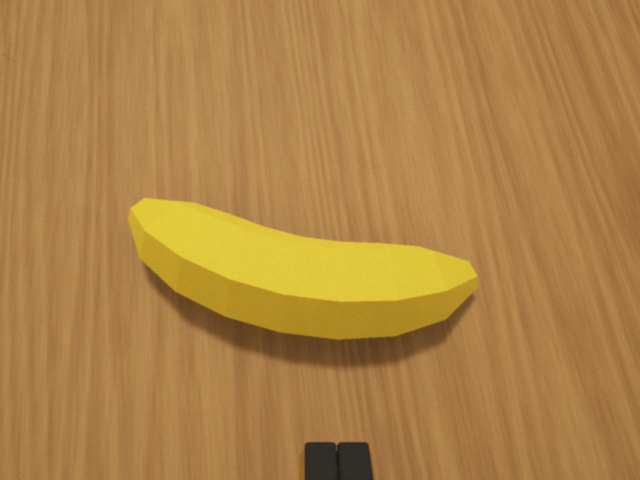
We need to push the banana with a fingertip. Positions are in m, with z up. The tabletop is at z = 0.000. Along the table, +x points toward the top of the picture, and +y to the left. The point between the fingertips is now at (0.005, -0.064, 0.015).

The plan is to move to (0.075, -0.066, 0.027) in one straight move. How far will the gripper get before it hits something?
About 0.040 m

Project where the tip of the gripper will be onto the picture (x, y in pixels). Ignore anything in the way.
(343, 221)

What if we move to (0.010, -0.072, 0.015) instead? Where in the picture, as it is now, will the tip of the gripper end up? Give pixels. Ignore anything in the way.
(365, 446)

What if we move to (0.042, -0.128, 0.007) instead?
(534, 343)
